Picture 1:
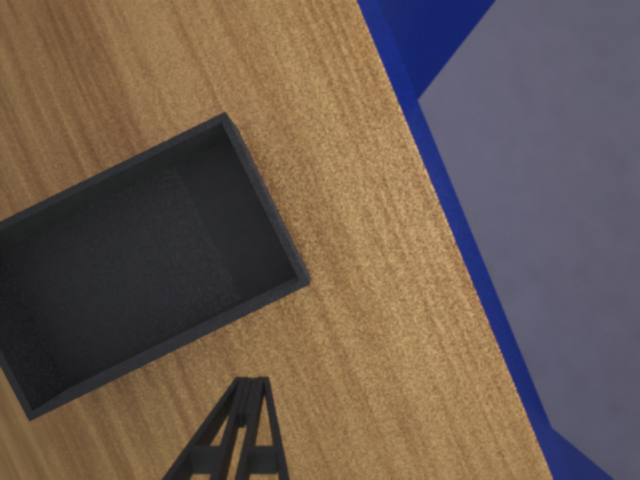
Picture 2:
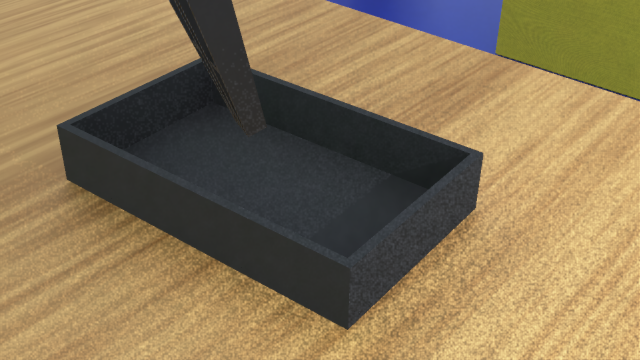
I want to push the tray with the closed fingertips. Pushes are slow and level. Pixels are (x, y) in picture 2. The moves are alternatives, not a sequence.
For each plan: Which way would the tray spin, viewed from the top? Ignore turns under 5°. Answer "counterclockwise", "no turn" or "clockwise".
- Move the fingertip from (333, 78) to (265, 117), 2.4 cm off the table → counterclockwise
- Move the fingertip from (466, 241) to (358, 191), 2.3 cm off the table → no turn
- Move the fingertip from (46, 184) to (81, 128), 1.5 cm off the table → clockwise
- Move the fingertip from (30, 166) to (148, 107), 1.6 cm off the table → clockwise
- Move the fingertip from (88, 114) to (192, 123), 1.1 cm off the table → clockwise
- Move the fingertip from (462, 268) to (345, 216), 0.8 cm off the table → no turn
